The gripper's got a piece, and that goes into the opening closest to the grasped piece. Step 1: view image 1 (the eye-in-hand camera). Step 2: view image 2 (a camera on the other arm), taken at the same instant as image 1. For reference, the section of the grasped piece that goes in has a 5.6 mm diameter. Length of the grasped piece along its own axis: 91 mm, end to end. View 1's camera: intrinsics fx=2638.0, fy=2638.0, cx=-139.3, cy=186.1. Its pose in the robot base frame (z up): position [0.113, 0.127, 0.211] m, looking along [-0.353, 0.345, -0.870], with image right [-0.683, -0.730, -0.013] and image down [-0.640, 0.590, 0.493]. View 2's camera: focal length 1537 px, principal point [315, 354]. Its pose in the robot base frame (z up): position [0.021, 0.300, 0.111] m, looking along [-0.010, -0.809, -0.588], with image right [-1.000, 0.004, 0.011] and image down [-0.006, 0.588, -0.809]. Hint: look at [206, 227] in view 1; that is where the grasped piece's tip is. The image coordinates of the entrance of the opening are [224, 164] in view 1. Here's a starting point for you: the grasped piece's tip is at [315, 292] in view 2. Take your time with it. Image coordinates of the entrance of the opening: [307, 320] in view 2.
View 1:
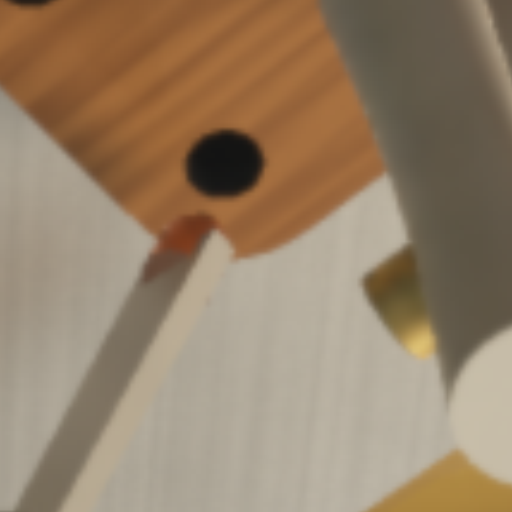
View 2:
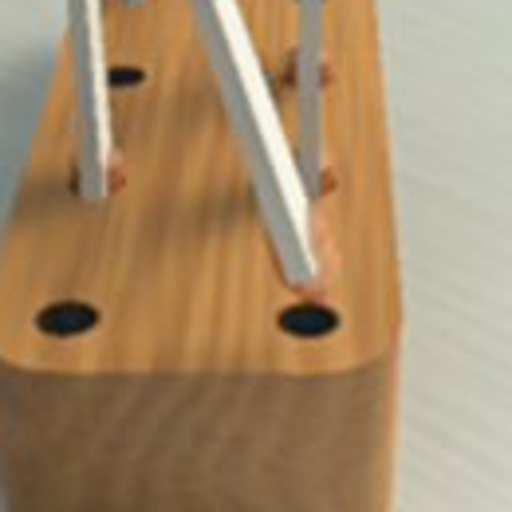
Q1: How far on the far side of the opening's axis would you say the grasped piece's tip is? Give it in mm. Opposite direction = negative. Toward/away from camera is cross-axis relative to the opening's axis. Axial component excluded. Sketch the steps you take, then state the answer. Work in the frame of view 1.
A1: View 1: tip at [206, 227], opening at [224, 164]
View 2: tip at [315, 292], opening at [307, 320]
Let g be the gap along the axis, d the offset away from view 1's camera, and s the offset to the right in view 1
s ≈ -2.4 mm
In view 1 it looks 4.5 mm out along the axis: 0.5 g + 0.87 d + 0.01 s = 4.5
In view 2 it looks 2.6 mm out along the axis: 0.82 g - 0.28 d + 0.5 s = 2.6
Solving: g = 5.4 mm, d = 2.1 mm
Answer: 2.1
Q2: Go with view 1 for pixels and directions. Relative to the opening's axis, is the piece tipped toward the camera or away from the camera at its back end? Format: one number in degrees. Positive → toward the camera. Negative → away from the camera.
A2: 6
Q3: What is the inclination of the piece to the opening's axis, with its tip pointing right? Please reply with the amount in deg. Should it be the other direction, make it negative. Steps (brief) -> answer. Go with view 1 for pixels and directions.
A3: Tip at [206, 227]
30 mm back along its center line: [96, 429]
If it were straight, that would be at [250, 448]
The difference has a component of 147.1 px left
At about 14.59 px/mm, that's 147.1 / 14.59 = 10.1 mm
Its back end leans asin(10.1 / 30) = 20° that way, so its tip points right
Answer: 20
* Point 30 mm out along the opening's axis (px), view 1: [270, 373]
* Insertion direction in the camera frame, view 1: [0.01, -0.49, 0.87]
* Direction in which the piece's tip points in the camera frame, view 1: [0.36, -0.45, 0.82]
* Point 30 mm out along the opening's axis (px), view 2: [310, 30]
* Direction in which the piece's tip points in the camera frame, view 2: [0.23, 0.61, 0.76]
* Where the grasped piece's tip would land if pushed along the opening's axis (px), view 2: [315, 339]
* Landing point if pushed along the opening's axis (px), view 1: [199, 193]
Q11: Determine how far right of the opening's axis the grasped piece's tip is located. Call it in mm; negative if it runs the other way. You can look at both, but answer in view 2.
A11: 0.7
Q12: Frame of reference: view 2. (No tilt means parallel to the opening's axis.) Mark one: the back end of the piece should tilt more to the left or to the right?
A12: right
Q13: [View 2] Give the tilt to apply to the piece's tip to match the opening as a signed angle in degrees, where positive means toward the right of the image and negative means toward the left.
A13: -14°
